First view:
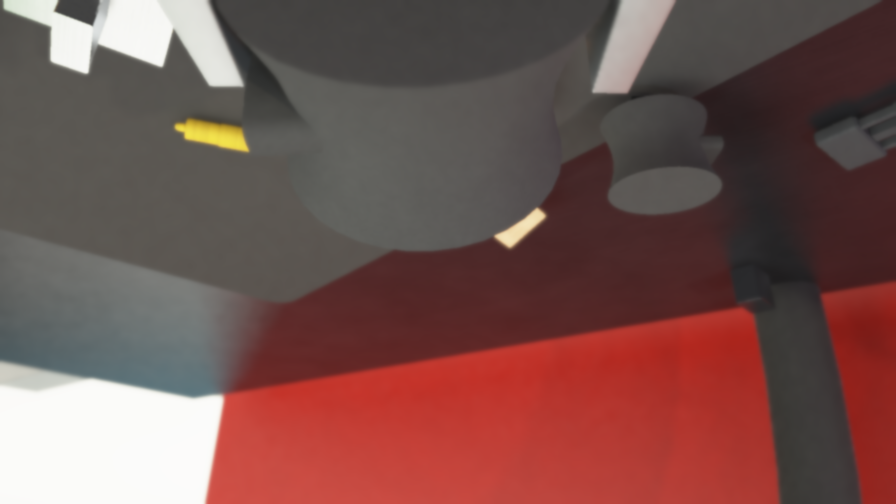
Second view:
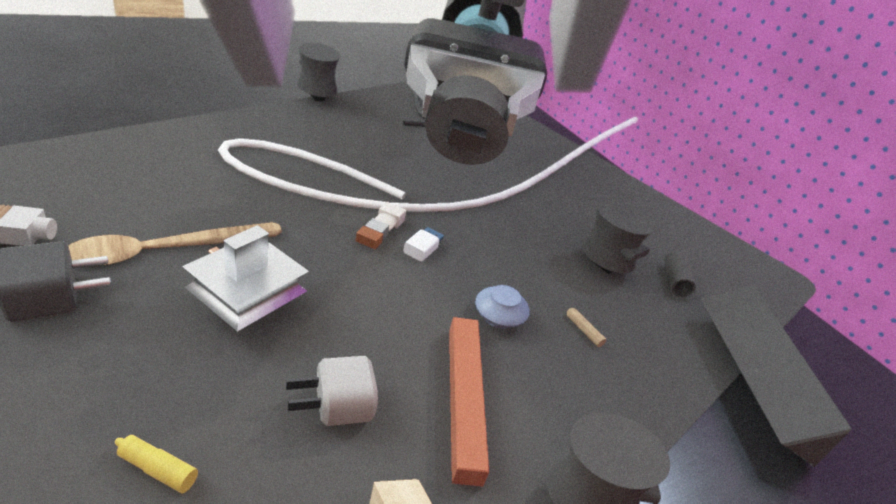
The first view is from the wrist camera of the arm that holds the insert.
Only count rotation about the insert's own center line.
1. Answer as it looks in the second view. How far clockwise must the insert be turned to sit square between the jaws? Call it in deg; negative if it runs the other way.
-6
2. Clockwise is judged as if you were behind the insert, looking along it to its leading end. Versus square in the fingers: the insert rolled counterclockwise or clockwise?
Counterclockwise
